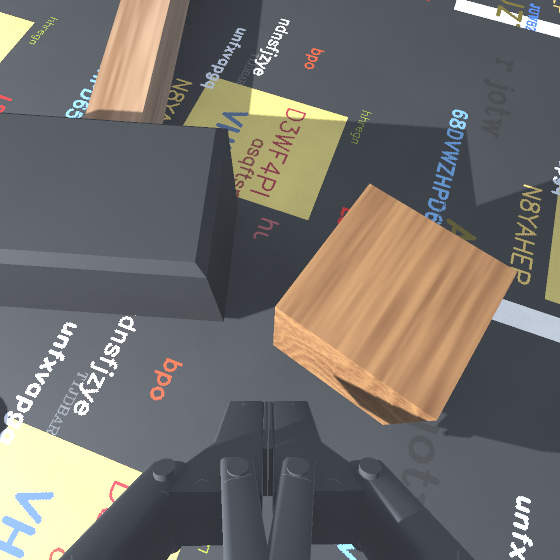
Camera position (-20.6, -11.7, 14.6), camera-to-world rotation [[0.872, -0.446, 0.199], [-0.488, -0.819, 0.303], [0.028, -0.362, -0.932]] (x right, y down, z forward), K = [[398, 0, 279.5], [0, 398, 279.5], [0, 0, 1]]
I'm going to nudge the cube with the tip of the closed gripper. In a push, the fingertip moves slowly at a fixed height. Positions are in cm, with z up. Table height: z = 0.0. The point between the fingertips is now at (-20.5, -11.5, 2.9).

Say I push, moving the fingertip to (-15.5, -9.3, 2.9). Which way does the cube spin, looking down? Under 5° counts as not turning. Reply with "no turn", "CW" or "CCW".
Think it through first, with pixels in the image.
The push goes from (268, 424) to (371, 278).
In the image, it goes mostly up.
The center of mass is at (376, 313). Projected to the push's height, it's at (381, 308).
The push's line passes left of the center of mass.
Pushing up, left of the center of mass, turns it clockwise.
Answer: CW
